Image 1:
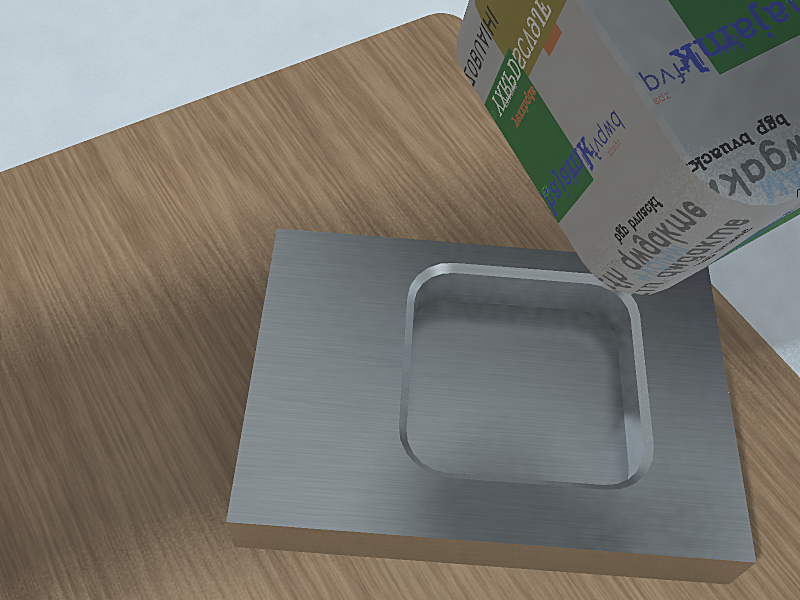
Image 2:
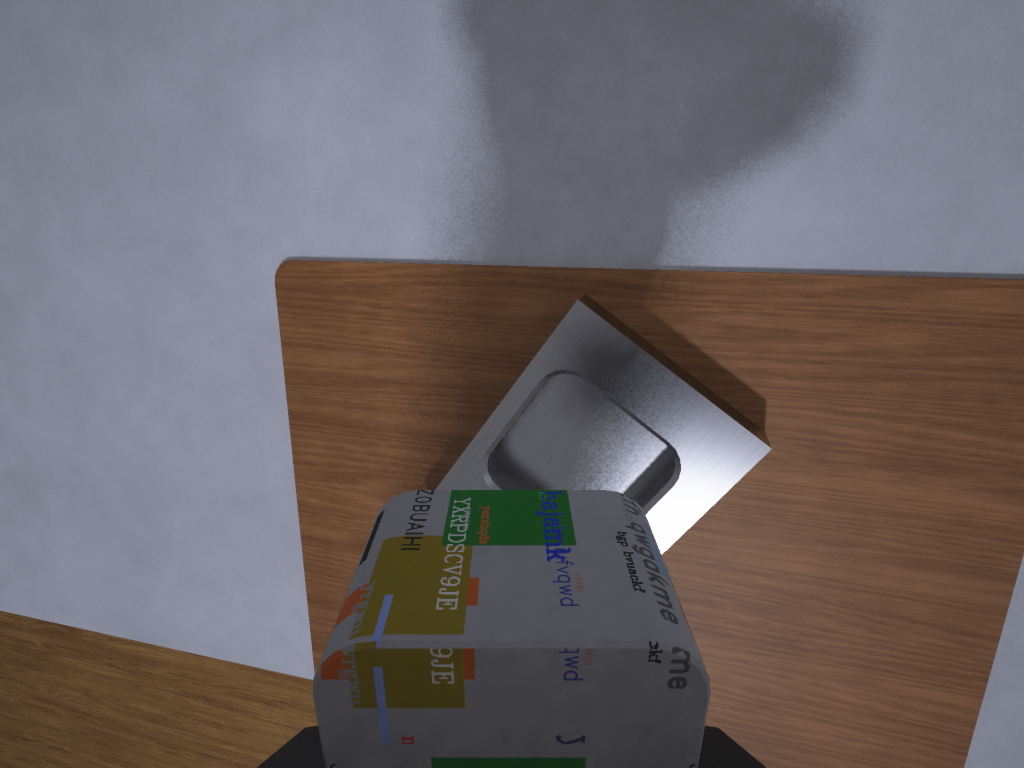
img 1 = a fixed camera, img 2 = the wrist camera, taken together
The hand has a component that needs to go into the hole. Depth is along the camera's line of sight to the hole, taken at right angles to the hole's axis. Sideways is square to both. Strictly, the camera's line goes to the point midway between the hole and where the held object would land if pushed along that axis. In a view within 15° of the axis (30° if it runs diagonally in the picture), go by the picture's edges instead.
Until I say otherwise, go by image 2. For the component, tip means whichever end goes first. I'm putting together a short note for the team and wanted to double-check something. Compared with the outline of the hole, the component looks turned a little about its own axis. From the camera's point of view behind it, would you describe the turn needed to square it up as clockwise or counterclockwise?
Clockwise
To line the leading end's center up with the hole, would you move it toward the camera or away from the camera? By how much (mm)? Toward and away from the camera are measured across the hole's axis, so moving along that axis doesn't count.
Away, 8.4 mm
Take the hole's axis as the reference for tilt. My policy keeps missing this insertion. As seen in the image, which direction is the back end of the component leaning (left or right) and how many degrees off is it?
Right, 18 degrees
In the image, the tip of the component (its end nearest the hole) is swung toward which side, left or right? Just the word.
left
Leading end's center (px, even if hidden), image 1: (661, 97)
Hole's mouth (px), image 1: (525, 367)
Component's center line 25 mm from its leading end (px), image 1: (728, 15)
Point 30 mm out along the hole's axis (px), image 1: (546, 304)
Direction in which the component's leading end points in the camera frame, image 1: [-0.12, 0.28, 0.95]
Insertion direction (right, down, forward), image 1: [-0.05, 0.56, 0.83]
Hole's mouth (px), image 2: (575, 468)
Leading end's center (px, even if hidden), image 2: (511, 599)
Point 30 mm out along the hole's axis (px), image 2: (559, 503)
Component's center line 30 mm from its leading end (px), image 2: (511, 724)
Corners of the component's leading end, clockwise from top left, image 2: (374, 490), (648, 490), (628, 692), (394, 692)
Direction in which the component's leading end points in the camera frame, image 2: [0.00, -0.35, 0.94]
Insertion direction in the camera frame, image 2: [0.29, -0.24, 0.93]
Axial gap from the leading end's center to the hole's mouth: 93.4 mm
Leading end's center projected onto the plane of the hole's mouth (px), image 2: (582, 449)
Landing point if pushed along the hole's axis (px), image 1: (555, 361)
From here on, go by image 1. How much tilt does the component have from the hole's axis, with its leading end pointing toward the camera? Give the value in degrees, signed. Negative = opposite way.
-15
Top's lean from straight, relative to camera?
15° toward the camera.
